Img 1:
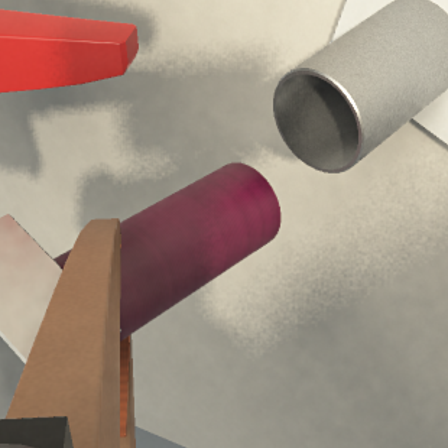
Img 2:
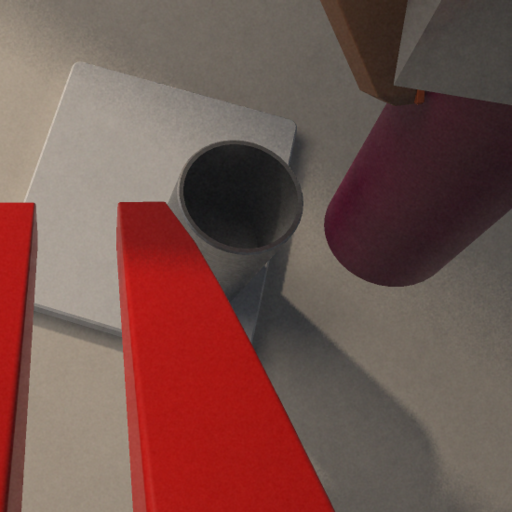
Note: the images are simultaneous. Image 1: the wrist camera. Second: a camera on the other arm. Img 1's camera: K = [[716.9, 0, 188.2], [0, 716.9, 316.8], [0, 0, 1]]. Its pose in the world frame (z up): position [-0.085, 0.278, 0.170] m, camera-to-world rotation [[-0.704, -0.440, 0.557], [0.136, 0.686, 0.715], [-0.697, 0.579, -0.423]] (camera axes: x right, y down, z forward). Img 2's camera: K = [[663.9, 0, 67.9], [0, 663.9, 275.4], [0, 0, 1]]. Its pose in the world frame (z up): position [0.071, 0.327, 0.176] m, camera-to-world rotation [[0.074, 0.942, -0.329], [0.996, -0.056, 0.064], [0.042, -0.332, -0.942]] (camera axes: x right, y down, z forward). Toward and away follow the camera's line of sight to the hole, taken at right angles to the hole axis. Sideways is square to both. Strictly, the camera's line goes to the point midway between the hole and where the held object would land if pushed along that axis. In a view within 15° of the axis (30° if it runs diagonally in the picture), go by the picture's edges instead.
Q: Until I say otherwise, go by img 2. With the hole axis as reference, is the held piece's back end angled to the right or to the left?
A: Left
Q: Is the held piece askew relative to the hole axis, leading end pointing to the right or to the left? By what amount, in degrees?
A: Right, 7°
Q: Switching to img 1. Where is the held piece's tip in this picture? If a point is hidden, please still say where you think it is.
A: [246, 204]
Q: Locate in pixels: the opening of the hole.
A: [315, 123]
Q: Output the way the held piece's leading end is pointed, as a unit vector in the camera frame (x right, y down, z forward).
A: [0.69, -0.48, 0.54]
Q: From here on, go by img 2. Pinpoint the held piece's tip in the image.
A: [387, 229]
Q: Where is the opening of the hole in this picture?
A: [240, 194]
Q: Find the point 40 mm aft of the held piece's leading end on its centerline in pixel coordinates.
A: [486, 110]
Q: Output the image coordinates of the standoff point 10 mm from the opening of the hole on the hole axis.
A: [255, 172]
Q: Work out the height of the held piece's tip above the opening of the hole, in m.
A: 0.012 m
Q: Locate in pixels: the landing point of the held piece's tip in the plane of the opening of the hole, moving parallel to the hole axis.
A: [360, 251]
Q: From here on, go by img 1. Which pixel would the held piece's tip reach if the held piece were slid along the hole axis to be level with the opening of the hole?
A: [274, 182]
